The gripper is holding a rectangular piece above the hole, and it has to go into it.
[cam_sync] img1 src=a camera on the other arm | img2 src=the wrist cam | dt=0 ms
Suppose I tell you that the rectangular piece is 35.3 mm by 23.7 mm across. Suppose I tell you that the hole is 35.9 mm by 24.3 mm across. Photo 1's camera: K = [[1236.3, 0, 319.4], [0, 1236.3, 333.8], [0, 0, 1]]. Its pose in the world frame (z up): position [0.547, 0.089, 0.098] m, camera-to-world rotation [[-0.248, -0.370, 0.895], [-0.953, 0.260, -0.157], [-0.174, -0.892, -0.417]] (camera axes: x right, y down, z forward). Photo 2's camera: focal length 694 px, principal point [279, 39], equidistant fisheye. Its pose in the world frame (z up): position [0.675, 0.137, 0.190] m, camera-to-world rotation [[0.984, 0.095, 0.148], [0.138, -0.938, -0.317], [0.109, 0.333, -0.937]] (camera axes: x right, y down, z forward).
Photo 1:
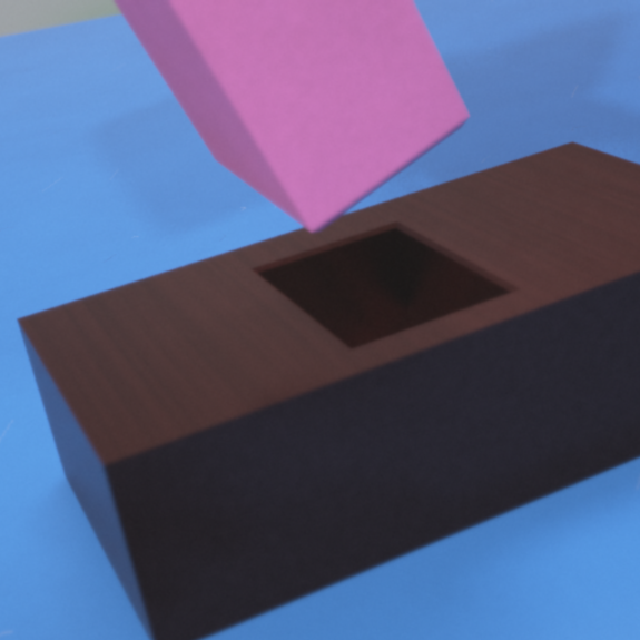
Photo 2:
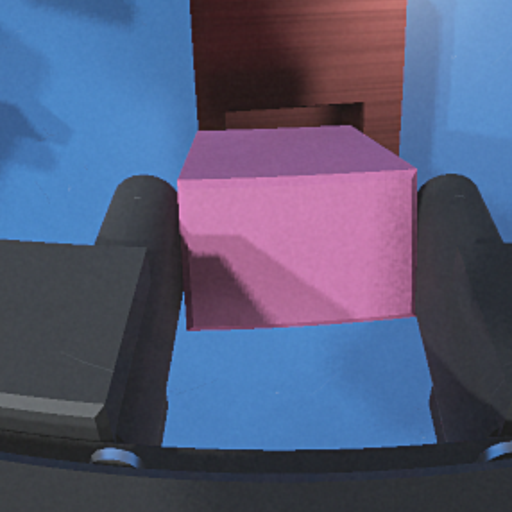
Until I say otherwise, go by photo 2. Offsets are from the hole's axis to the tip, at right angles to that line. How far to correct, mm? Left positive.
-6 mm

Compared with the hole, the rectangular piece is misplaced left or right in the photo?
Left

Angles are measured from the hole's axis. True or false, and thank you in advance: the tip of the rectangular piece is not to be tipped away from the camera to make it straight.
True

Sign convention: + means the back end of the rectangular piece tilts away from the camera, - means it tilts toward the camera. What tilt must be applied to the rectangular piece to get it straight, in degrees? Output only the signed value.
+20

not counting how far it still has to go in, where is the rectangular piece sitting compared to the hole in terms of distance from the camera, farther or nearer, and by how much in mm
nearer, 7 mm

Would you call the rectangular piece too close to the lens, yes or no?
Yes
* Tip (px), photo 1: [336, 147]
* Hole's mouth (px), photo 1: [376, 278]
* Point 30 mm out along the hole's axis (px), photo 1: [342, 75]
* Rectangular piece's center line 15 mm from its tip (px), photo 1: [281, 50]
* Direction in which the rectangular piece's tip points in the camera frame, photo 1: [0.46, 0.72, 0.52]
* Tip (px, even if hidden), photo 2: [275, 178]
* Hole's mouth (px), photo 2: [294, 149]
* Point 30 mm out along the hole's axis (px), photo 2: [311, 211]
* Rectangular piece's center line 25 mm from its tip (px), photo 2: [283, 201]
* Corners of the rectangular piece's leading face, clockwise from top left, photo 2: [202, 135], [344, 129], [346, 218], [206, 224]
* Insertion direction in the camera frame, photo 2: [-0.11, -0.33, 0.94]
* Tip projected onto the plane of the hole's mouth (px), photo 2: [266, 133]
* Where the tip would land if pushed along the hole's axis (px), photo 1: [364, 305]

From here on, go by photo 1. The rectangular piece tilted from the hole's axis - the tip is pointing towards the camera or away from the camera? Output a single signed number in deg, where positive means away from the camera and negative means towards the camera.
9

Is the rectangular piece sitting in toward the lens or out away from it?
in

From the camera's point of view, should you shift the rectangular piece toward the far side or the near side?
The far side
